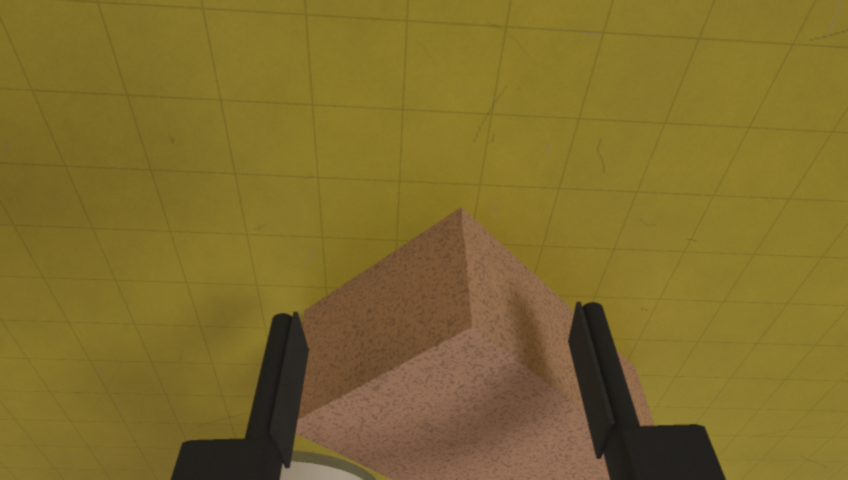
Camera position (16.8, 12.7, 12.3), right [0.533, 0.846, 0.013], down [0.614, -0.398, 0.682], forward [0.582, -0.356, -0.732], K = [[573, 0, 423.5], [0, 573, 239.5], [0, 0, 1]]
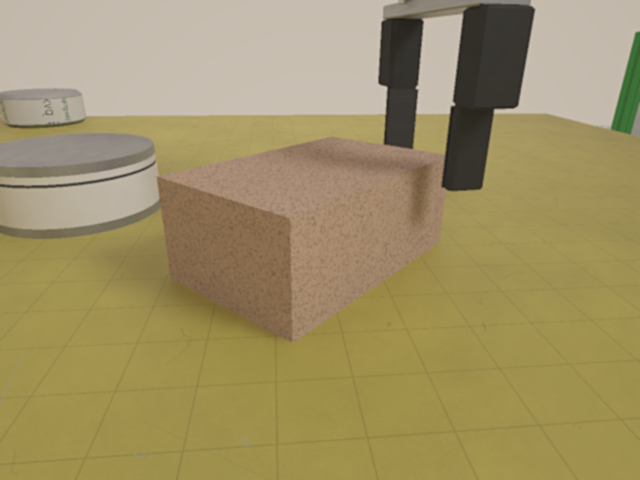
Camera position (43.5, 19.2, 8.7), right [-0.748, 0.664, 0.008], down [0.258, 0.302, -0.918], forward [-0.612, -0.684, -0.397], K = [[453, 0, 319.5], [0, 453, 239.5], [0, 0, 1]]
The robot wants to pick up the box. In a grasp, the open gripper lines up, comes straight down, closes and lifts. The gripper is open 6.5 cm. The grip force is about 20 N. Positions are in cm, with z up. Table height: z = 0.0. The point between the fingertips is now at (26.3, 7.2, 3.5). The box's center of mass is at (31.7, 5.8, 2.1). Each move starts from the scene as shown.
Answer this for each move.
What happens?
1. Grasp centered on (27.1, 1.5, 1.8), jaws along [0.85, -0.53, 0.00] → It slips out as the fingers close.
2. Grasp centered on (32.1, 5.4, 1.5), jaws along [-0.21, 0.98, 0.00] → A finger hits the box on the way in.
